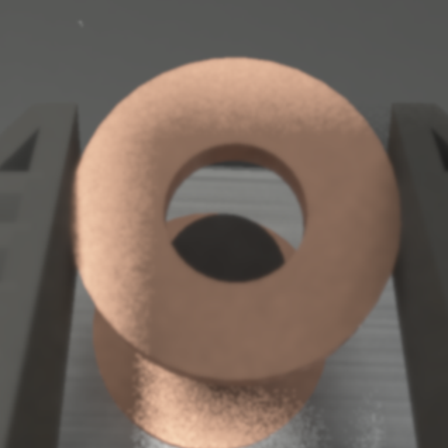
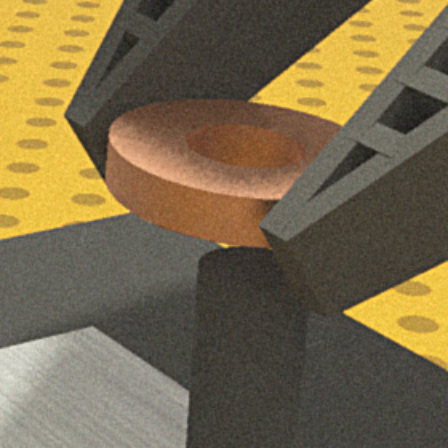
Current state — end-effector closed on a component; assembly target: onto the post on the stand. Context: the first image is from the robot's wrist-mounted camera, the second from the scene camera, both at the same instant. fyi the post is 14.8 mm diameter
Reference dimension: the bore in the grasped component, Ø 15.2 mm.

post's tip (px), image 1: (224, 274)
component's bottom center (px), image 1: (234, 226)
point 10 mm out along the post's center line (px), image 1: (229, 254)
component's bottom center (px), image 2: (240, 192)
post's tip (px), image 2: (254, 268)
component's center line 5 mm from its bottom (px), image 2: (244, 155)
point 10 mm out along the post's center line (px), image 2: (260, 196)
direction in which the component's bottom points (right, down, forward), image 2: [-0.07, 0.95, 0.29]
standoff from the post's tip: 10.9 mm
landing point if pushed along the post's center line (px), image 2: (234, 271)
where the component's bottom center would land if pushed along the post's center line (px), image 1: (228, 249)

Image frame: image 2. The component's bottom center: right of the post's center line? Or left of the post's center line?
left

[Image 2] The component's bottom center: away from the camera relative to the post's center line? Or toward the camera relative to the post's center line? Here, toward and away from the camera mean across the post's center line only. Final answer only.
toward

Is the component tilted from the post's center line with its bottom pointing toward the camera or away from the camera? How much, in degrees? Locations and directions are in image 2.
away, 1 deg

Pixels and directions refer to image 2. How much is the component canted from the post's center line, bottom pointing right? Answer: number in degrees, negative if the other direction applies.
-2

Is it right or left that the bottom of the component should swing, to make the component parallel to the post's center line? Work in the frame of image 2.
right
